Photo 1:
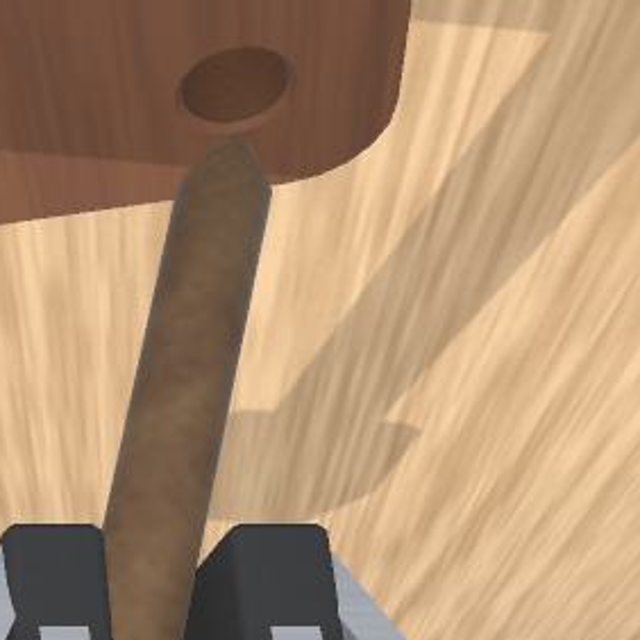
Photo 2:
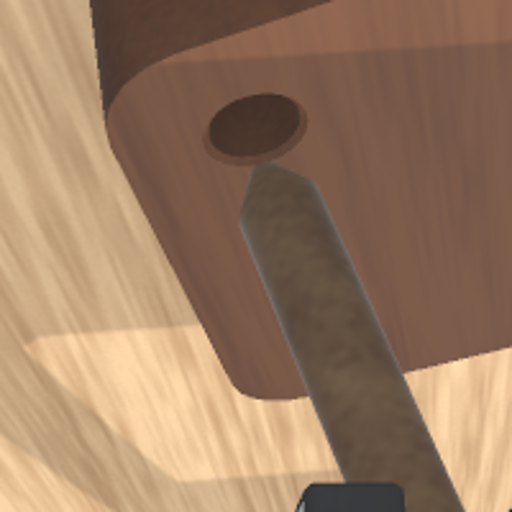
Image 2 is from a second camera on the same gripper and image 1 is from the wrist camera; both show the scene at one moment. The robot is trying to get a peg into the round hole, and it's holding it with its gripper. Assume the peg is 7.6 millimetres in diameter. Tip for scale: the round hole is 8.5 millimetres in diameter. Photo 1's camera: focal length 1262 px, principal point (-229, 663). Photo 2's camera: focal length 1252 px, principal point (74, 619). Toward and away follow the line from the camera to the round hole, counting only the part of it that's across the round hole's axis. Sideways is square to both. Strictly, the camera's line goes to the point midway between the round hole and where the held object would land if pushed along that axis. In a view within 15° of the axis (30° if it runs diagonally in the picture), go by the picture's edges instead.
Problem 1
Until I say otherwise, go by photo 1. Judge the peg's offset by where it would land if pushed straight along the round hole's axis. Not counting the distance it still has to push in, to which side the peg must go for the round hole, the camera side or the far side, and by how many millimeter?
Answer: To the camera side, 1 mm.
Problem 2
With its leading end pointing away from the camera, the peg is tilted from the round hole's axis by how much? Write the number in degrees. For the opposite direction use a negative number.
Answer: -2.3
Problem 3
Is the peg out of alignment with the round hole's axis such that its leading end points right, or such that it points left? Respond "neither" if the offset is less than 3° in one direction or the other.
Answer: Right
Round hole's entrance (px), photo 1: (234, 92)
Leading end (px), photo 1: (233, 145)
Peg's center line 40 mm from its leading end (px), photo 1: (139, 593)
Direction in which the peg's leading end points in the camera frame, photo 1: [0.26, -0.94, 0.21]
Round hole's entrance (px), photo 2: (255, 131)
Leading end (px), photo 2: (263, 171)
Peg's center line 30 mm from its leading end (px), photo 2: (381, 444)
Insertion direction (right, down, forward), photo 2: [-0.09, -0.94, 0.31]
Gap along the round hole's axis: 5 mm
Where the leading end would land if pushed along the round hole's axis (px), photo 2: (255, 126)
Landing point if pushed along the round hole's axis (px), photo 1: (232, 97)
